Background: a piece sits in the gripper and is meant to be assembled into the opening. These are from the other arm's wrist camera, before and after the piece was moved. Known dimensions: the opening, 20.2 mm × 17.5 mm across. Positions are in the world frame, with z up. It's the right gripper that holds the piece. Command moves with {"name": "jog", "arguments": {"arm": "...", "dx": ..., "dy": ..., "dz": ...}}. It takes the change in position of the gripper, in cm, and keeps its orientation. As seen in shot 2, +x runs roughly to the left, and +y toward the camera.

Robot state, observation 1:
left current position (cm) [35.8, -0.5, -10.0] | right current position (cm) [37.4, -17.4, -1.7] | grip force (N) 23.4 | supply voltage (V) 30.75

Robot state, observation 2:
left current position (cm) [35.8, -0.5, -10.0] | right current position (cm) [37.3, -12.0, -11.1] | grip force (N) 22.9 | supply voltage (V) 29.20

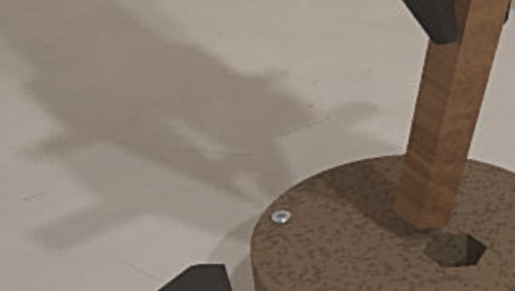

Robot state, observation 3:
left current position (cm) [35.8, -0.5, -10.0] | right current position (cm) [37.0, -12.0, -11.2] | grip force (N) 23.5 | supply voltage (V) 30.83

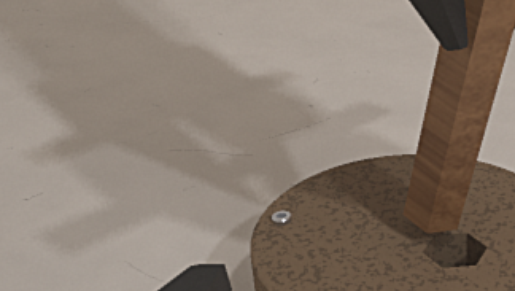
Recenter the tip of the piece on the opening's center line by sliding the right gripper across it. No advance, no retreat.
{"name": "jog", "arguments": {"arm": "right", "dx": -0.8, "dy": 0.8, "dz": 0.0}}

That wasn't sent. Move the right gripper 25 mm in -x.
{"name": "jog", "arguments": {"arm": "right", "dx": -2.5, "dy": 0.0, "dz": 0.0}}
